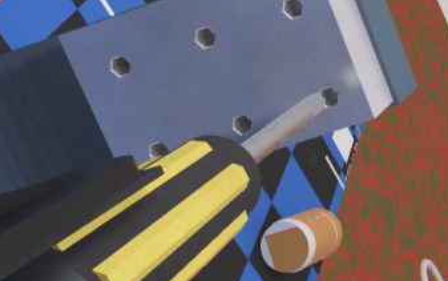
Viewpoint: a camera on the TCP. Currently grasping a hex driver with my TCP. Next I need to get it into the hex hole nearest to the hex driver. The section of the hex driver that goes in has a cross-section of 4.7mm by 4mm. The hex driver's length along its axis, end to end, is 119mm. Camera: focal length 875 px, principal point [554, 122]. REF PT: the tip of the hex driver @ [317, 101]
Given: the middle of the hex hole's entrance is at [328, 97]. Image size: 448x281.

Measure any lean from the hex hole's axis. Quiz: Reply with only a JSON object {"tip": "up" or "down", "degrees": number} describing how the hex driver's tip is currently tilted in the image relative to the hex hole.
{"tip": "down", "degrees": 2}
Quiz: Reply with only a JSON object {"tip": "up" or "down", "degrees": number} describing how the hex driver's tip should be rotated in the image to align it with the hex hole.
{"tip": "up", "degrees": 2}
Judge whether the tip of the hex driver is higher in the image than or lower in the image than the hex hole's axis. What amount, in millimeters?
1.1 mm higher
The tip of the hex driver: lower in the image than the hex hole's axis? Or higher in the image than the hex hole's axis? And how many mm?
1.1 mm higher
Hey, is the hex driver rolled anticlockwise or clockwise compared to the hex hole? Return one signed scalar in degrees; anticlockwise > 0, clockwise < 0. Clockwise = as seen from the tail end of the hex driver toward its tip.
-2
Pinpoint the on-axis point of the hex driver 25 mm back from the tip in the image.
[285, 126]
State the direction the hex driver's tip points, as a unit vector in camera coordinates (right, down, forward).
[0.00, -0.23, 0.97]
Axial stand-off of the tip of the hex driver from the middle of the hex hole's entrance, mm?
9.4 mm
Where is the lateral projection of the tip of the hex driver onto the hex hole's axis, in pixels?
[316, 106]
